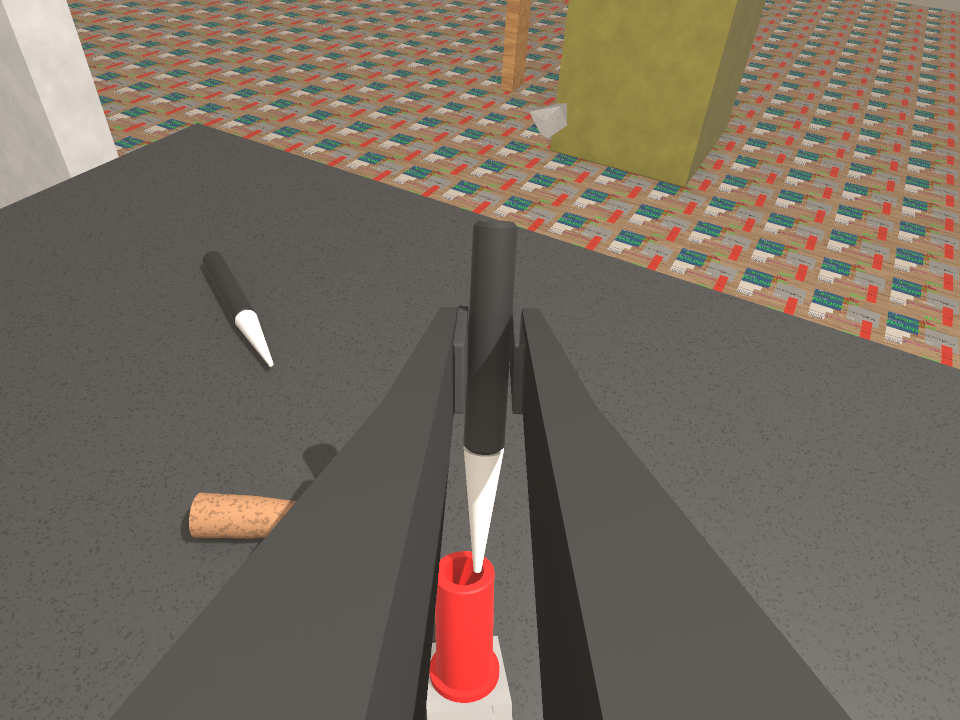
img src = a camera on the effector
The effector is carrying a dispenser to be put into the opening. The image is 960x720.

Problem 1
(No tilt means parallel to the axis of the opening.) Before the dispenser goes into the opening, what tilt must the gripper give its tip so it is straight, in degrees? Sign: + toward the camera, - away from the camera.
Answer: -9°
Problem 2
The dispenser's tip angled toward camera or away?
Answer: toward
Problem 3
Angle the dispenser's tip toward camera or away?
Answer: away
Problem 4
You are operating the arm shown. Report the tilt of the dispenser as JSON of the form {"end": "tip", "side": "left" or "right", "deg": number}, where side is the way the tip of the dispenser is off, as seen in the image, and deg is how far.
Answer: {"end": "tip", "side": "left", "deg": 2}
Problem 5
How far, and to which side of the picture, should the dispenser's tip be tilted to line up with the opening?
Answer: 2° to the right
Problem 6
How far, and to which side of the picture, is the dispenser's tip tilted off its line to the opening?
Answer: 2° to the left
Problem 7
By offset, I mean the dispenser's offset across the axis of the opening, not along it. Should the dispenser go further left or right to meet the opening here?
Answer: left
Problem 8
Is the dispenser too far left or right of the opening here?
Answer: right
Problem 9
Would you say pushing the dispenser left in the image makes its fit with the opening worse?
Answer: No
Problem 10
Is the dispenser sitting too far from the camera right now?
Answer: No
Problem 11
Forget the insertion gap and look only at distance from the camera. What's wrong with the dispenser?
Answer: Too close to the camera.
